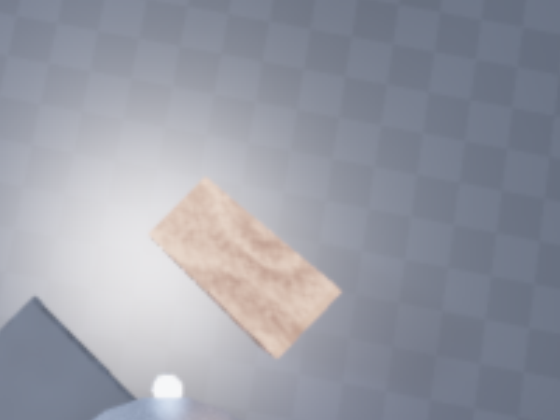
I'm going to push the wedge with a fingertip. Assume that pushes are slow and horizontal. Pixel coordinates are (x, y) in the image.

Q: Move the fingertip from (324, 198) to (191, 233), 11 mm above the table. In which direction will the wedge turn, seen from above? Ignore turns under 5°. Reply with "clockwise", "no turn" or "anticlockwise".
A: anticlockwise

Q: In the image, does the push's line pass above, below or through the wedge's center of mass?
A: Above it

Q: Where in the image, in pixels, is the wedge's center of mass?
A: (251, 276)

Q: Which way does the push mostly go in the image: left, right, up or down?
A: left
